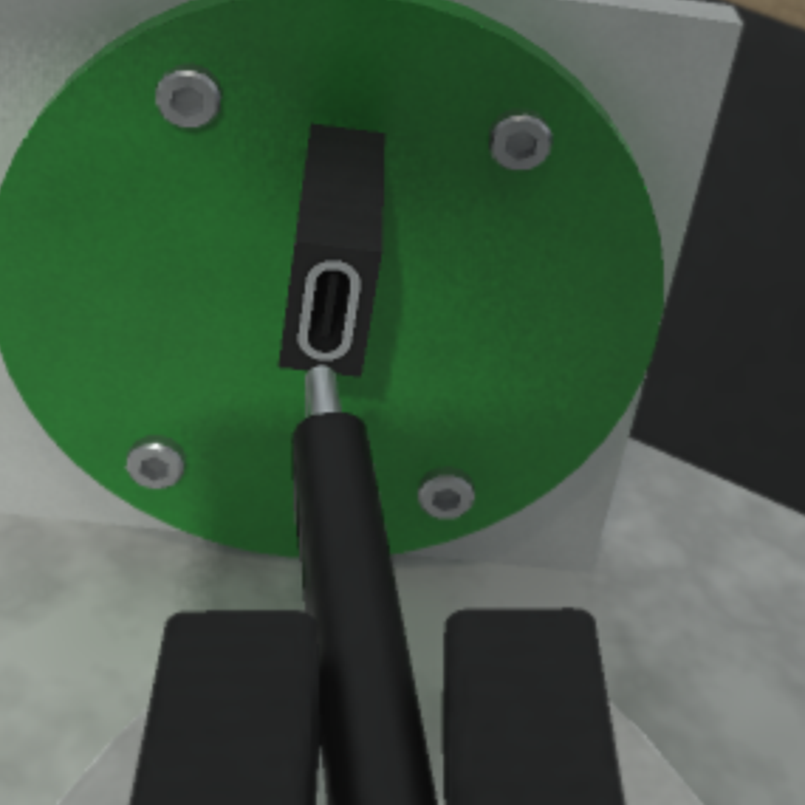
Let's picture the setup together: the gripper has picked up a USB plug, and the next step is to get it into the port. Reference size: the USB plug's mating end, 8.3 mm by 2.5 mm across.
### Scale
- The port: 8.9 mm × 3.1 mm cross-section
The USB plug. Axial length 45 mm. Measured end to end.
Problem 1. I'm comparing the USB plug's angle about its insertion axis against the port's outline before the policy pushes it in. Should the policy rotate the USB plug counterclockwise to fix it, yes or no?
No.
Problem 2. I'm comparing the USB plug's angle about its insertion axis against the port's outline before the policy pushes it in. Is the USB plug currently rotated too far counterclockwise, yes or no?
Yes.
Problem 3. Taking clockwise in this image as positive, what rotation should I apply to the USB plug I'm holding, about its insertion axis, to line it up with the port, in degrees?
+8°
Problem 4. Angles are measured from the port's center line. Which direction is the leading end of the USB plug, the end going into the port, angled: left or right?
left
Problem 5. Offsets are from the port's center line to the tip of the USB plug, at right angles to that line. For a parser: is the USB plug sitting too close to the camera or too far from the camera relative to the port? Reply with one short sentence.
It is too far from the camera.
